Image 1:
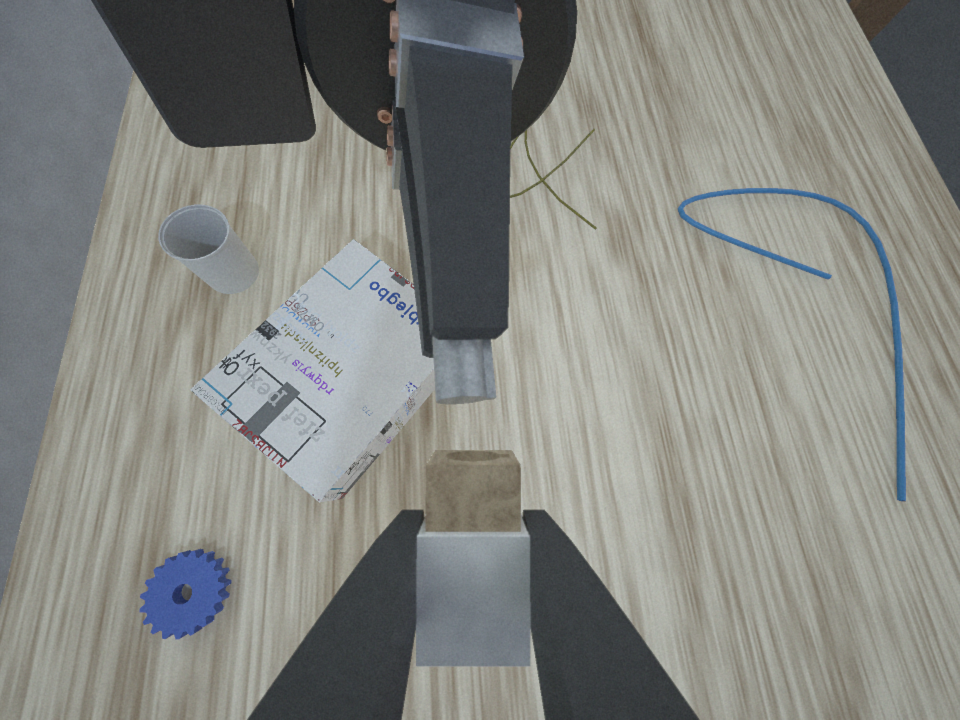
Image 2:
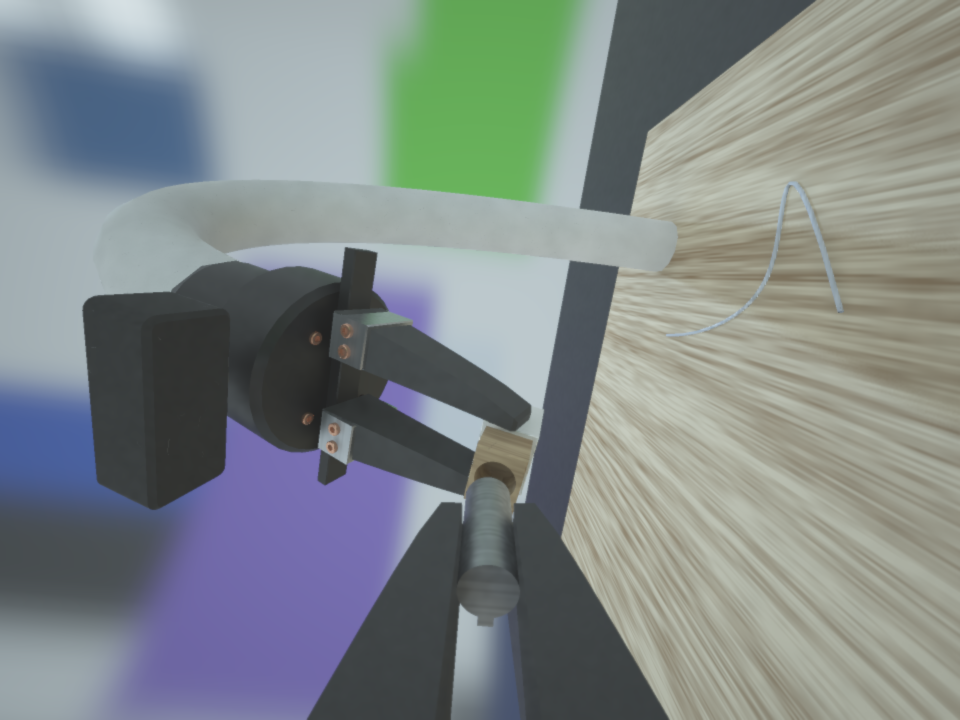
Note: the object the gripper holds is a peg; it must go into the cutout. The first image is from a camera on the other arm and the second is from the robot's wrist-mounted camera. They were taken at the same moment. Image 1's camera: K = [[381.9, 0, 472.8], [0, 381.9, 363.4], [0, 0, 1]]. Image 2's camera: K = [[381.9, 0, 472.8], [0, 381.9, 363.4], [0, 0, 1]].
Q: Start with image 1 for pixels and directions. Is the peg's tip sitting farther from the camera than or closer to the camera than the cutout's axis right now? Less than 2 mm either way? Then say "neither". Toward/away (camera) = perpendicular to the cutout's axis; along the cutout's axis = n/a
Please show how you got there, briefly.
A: Image 1: tip at [461, 400], cutout at [473, 455]
Image 2: tip at [487, 497], cutout at [494, 481]
Let g be the gap along the axis, d the offset away from image 1's camera, and s the offset to the right in image 1
s ≈ -2.6 mm
In image 1 it looks 12.1 mm out along the axis: 0.98 g + 0.18 d = 12.1
In image 2 it looks -0.3 mm across the axis (right is positive): 1.0 d + 0.06 s = -0.3
Solving: g = 12.4 mm, d = -0.1 mm
So: neither
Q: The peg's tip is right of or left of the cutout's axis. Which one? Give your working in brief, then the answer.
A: Tip at [461, 400], cutout at [473, 455]
Gap along the axis ≈ 12.3 mm
Pushed straight in, it lands at [461, 455]
Its miss has a component of 11.7 px left
Scale that way ≈ 4.49 px/mm
Offset = 11.7 / 4.49 = 2.6 mm
So: Left
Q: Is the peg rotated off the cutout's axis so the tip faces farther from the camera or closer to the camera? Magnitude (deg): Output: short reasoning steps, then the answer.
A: If it were straight, the peg would be seen about 88° from end-on
It's seen about 99° from end-on
Its rear end leans 99 - 88 = 11° farther from the camera, so its tip points closer to the camera
So: Closer, 11°
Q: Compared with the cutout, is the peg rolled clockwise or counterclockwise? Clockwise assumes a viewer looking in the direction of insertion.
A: Counterclockwise
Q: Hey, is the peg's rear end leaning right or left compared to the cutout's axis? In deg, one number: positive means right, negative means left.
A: -4
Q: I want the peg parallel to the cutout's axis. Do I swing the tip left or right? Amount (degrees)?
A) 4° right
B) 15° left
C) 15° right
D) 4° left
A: D
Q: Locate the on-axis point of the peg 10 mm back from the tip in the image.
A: [458, 357]
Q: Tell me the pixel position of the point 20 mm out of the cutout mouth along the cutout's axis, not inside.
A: [473, 366]
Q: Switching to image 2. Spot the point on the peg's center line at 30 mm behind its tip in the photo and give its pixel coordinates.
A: [488, 588]
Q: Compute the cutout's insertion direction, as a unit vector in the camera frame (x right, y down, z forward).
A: [0.23, -0.24, 0.94]
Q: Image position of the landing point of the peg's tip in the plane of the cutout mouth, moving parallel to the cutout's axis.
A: [496, 473]
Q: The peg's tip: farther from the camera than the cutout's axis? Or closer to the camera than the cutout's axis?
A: Closer
